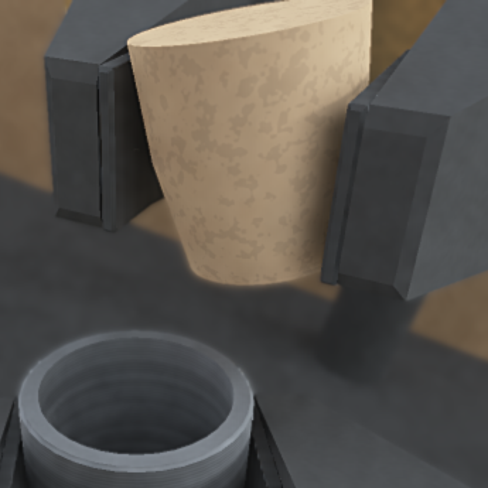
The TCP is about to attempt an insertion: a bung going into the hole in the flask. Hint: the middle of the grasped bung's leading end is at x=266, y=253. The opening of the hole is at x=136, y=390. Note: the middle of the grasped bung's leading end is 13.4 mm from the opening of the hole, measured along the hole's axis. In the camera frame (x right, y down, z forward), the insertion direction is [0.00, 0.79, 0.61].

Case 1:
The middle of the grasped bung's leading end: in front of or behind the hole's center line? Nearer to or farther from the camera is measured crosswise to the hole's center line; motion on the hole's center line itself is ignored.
behind

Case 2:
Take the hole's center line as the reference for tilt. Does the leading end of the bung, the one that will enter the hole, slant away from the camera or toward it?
toward

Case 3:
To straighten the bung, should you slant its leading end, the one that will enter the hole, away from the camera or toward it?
away

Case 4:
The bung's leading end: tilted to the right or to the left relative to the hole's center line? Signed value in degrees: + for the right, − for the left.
10

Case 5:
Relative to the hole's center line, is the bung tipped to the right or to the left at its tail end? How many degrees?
left, 10°
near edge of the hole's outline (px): x=125, y=454
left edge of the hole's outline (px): x=39, y=384
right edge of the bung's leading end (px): x=345, y=243
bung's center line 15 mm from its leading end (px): x=253, y=107
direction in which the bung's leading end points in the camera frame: [0.17, 0.84, 0.51]
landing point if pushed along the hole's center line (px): x=254, y=357
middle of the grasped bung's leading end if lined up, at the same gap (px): x=136, y=283
